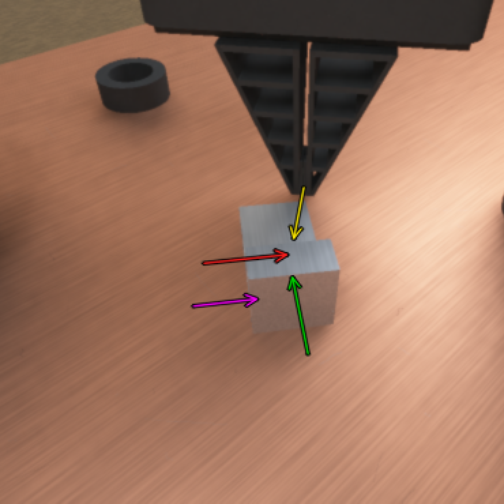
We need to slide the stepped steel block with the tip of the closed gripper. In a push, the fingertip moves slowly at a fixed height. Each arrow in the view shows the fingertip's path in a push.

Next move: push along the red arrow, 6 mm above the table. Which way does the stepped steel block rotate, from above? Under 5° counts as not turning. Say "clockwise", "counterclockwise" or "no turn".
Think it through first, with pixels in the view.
The push goes from [203, 263] to [286, 254].
In the view, it goes mostly right.
The center of mass is at [285, 267]. Projected to the push's height, it's at [285, 275].
The push's line passes above the center of mass.
Pushing right, above the center of mass, turns it clockwise.
Answer: clockwise
